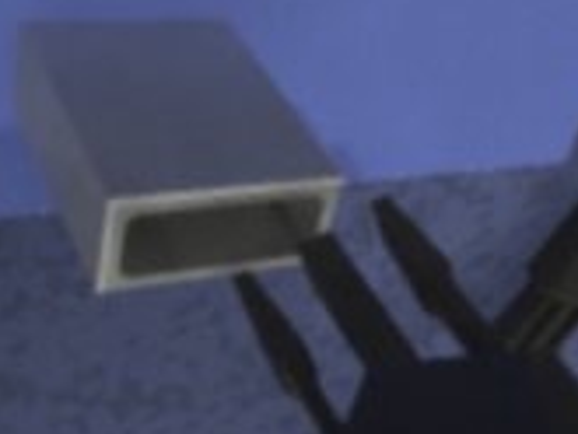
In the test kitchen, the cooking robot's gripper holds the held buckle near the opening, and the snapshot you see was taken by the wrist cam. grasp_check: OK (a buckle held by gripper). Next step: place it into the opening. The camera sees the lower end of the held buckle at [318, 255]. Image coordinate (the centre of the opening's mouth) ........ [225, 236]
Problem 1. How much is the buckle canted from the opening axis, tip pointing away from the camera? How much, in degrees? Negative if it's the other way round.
1

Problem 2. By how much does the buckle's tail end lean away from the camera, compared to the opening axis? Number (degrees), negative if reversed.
-1

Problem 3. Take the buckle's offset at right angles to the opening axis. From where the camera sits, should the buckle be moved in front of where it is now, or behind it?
in front

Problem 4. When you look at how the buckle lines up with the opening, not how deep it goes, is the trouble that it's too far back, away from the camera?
Yes

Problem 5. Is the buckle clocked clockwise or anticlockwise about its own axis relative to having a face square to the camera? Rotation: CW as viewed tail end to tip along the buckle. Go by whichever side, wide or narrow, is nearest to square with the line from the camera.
clockwise

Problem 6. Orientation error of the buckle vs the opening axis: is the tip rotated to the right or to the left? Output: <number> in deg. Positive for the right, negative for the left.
0

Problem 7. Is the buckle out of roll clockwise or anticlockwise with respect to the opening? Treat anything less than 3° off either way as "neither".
anticlockwise

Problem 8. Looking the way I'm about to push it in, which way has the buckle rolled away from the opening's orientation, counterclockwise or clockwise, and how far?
Counterclockwise, 29°.

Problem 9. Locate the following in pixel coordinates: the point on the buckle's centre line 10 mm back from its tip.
[370, 333]

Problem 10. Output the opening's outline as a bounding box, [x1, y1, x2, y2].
[116, 194, 328, 280]

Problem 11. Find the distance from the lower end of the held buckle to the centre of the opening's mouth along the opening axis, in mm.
2.2

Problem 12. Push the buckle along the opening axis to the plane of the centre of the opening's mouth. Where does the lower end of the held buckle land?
[307, 239]
